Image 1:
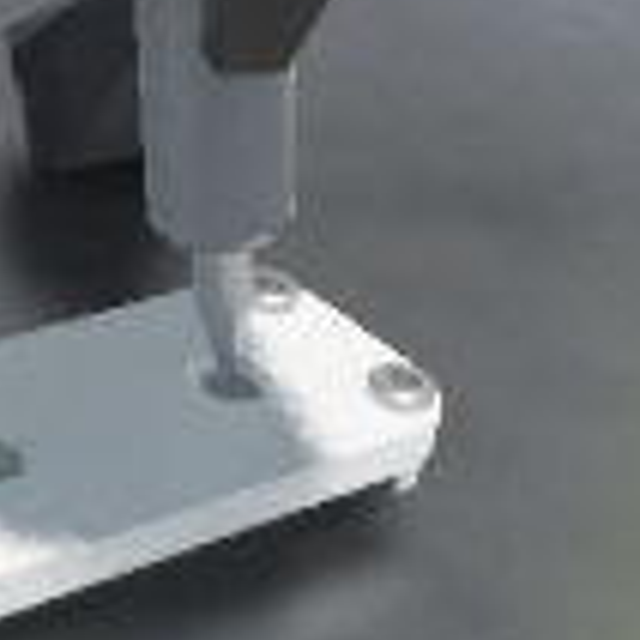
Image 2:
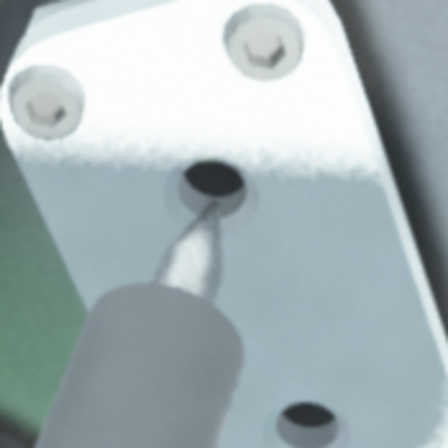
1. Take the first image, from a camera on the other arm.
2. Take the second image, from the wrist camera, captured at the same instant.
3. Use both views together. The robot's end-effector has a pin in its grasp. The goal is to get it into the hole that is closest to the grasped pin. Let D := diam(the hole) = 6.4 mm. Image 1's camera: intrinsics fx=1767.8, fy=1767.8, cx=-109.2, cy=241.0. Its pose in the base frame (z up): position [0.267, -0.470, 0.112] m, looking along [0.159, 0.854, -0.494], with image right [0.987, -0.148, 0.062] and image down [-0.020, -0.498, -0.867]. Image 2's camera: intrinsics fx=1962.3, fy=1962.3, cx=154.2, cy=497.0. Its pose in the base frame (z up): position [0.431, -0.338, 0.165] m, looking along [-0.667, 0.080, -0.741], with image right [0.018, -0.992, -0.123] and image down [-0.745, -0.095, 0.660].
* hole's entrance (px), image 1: x=230, y=377
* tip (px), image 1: x=227, y=378
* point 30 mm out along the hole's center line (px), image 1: x=280, y=115
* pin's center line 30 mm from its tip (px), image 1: x=216, y=103
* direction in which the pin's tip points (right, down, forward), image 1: [0.11, 0.91, 0.40]
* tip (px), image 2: x=214, y=204
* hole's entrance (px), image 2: x=210, y=196
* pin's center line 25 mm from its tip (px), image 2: x=145, y=397
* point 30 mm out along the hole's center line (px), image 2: x=173, y=399
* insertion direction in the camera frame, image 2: [0.12, -0.66, 0.74]
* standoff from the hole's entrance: 0 mm
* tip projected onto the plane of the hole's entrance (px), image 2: x=215, y=202
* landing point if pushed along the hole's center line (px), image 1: x=226, y=379
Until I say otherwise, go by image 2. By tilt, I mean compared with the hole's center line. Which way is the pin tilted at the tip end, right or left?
Right
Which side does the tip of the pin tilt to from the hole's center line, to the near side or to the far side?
near side
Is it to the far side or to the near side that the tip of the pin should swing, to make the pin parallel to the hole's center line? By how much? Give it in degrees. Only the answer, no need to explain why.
far side, 10°
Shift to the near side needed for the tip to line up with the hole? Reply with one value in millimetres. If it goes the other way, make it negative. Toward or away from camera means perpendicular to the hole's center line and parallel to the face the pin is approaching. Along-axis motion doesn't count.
1
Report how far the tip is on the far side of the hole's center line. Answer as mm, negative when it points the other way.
1
